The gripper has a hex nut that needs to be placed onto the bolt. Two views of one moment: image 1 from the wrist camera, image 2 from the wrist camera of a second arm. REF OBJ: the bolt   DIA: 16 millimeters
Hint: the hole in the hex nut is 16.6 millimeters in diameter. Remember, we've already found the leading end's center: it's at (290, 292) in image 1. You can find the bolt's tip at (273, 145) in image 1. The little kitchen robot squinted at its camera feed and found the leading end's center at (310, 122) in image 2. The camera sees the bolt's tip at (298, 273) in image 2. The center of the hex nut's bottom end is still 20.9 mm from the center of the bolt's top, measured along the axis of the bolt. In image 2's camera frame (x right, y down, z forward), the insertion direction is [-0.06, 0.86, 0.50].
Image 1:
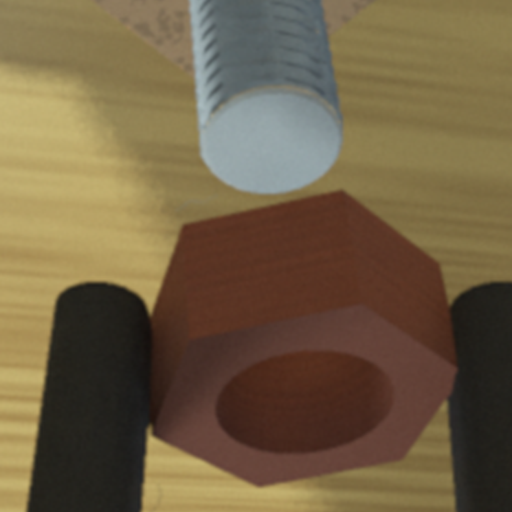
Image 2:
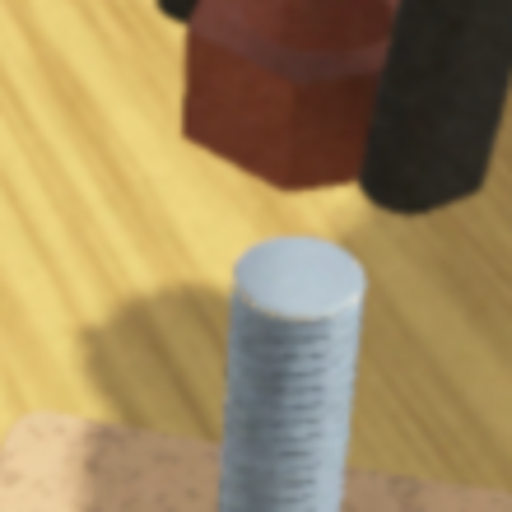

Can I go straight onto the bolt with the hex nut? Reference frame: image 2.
Yes. It's lined up and straight, so slide it straight on.
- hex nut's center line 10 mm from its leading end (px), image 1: (301, 373)
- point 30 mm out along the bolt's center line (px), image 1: (300, 366)
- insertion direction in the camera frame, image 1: [-0.10, -0.81, 0.58]
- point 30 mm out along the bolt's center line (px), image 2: (317, 50)
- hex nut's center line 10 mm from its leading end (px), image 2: (317, 43)
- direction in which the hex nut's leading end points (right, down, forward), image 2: [-0.06, 0.87, 0.50]
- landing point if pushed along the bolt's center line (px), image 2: (298, 273)
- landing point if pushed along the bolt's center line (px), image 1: (273, 145)
